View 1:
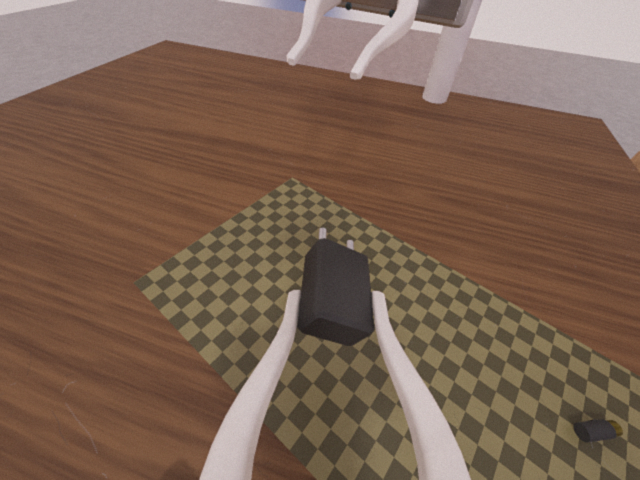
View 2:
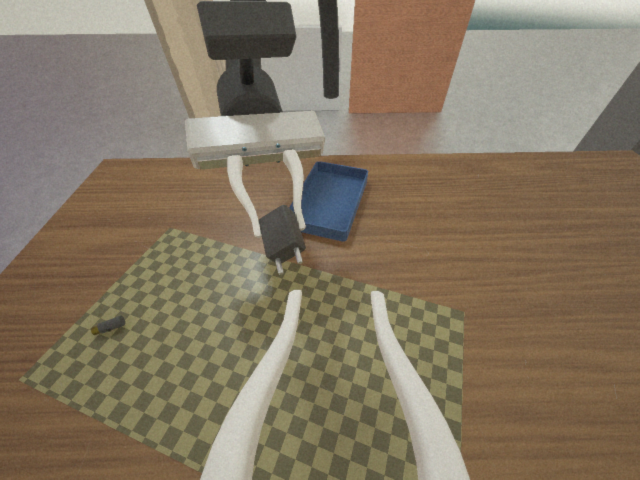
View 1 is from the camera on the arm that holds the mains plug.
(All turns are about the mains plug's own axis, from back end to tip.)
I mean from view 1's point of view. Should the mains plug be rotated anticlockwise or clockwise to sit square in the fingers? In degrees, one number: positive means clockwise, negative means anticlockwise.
-32
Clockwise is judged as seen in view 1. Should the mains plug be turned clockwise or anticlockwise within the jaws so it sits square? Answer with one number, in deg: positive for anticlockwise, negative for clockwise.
32
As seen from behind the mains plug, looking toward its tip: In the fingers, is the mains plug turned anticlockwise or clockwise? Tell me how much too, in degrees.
32° clockwise
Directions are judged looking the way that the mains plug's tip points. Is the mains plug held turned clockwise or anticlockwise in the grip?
clockwise
